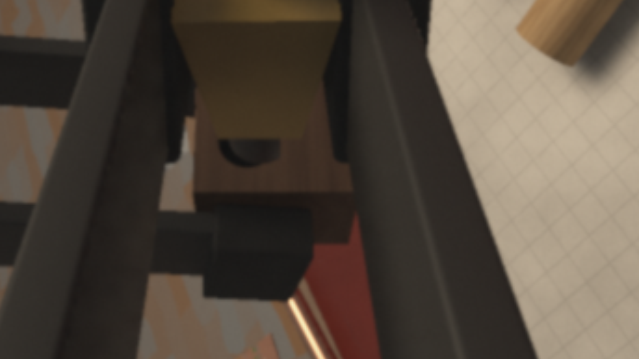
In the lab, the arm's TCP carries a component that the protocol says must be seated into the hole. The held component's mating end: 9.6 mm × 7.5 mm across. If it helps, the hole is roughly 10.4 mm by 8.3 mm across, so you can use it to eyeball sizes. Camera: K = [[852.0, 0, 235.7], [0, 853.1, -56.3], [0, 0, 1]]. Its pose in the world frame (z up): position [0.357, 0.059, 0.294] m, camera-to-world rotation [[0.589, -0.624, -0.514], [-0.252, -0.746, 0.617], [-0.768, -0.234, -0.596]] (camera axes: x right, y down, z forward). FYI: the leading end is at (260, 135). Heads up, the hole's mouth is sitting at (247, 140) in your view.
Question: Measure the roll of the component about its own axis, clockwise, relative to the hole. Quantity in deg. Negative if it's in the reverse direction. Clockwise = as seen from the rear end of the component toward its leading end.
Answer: 0
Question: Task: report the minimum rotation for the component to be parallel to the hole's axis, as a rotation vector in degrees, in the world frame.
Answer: [2, 0, -3]
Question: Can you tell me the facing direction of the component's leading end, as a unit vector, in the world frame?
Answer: [-0.78, -0.06, -0.62]
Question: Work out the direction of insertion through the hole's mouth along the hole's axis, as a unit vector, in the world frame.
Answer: [-0.78, 0.00, -0.63]
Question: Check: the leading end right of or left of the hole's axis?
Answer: right
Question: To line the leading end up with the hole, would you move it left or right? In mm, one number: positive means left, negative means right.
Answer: 2.2
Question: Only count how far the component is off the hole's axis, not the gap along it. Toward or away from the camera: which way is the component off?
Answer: Toward the camera
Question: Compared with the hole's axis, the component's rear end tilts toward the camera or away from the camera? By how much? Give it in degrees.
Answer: 3 deg away
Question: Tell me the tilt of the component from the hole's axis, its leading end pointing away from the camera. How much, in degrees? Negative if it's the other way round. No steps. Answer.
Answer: -3
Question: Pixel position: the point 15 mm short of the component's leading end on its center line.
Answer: (259, 77)
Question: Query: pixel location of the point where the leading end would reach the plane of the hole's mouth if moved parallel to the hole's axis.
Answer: (260, 213)
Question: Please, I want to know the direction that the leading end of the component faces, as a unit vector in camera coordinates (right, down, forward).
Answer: [0.04, 0.67, 0.74]
